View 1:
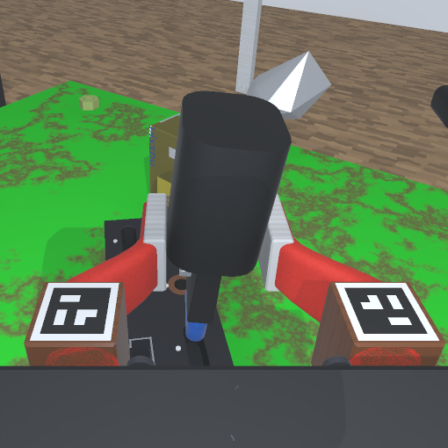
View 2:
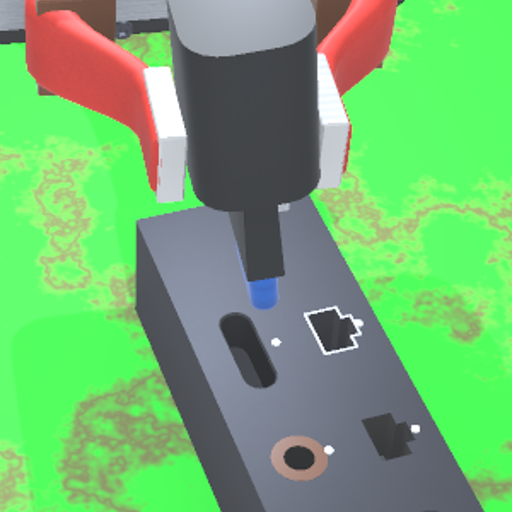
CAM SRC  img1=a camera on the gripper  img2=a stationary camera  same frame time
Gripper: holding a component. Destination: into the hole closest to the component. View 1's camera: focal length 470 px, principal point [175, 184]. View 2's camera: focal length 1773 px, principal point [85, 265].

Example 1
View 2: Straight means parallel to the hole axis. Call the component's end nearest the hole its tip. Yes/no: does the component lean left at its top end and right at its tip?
yes
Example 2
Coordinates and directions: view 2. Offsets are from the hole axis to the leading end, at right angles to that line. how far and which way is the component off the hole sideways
0.9 mm right
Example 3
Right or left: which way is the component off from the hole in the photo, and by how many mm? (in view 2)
Right, 0.9 mm
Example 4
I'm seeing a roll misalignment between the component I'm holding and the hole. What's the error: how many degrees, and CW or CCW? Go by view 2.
9° CW
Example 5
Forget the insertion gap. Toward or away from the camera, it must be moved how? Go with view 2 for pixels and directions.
Toward the camera
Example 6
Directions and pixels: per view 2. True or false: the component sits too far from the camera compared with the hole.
True
